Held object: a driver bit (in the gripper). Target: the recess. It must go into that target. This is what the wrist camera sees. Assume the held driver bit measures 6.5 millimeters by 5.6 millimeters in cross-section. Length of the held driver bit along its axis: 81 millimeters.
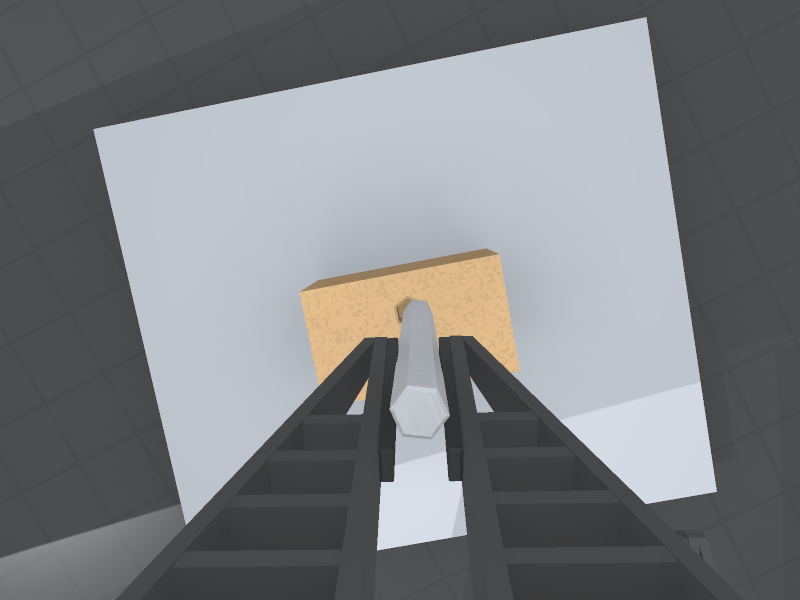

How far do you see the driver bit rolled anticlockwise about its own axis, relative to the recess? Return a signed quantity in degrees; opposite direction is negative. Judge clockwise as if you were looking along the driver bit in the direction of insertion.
+13
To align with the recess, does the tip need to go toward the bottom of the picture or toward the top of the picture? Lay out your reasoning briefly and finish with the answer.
Tip at (418, 312), recess at (410, 312)
Gap along the axis ≈ 9.5 mm
Pushed straight in, it lands at (418, 307)
Its miss has a component of 5.2 px toward the top of the picture
Scale that way ≈ 4.27 px/mm
Offset = 5.2 / 4.27 = 1.2 mm
Final answer: down
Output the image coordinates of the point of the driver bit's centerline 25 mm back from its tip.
(418, 330)
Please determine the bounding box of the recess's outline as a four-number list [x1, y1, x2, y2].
[396, 298, 423, 326]
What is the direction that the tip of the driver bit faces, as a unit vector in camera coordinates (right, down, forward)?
[0.02, -0.11, 0.99]
